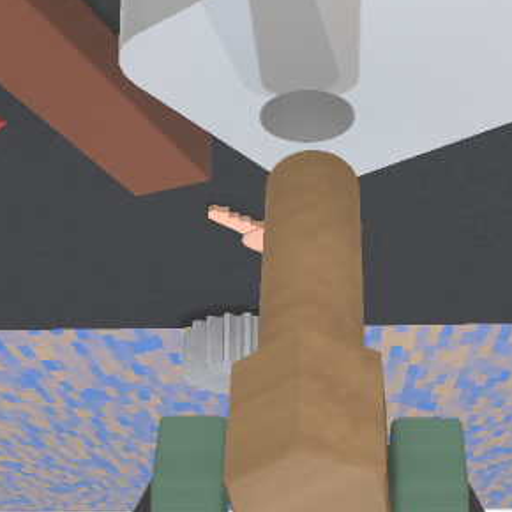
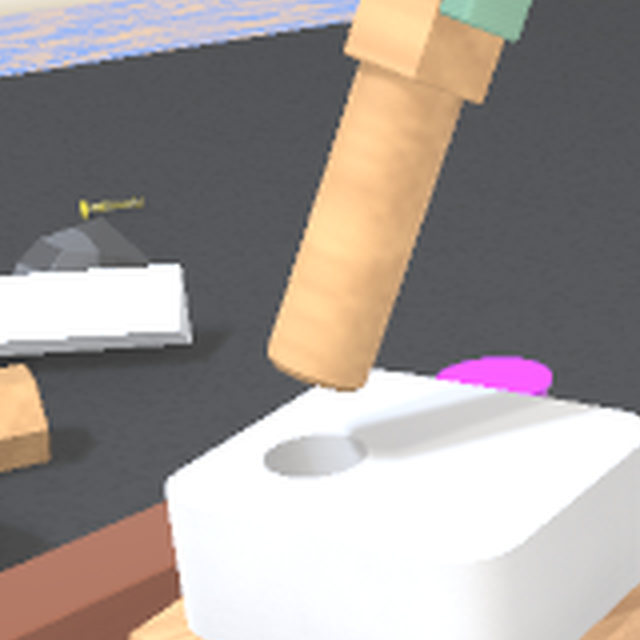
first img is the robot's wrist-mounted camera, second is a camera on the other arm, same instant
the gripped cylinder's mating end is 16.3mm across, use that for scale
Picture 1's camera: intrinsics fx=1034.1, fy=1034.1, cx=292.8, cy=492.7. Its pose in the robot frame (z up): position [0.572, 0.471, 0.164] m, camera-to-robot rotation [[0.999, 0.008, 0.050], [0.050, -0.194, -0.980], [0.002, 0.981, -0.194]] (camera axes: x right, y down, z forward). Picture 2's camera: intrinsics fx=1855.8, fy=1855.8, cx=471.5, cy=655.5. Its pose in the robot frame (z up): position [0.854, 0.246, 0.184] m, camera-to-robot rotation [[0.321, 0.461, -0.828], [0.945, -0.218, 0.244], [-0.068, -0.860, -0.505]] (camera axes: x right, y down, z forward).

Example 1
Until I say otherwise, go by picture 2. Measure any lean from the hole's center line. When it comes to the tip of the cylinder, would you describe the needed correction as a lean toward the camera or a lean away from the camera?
Away
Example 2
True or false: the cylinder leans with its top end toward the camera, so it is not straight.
False
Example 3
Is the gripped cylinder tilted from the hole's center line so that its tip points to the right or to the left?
left
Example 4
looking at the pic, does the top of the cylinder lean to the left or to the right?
right
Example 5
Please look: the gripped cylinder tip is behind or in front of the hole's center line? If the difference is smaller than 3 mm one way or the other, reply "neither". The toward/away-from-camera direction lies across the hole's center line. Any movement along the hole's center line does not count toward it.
neither
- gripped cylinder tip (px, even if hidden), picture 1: [312, 186]
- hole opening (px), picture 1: [307, 117]
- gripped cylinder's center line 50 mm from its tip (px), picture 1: [310, 397]
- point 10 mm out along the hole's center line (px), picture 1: [307, 168]
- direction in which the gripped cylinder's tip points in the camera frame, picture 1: [0.02, -0.80, 0.60]
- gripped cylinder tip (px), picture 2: [314, 375]
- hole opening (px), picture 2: [315, 455]
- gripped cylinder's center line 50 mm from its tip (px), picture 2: [418, 61]
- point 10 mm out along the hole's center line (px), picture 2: [308, 397]
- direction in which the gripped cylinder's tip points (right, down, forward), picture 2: [-0.34, 0.89, 0.31]
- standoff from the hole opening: 13.9 mm
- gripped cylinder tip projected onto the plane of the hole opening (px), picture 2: [323, 456]
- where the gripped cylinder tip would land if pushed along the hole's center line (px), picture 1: [312, 114]
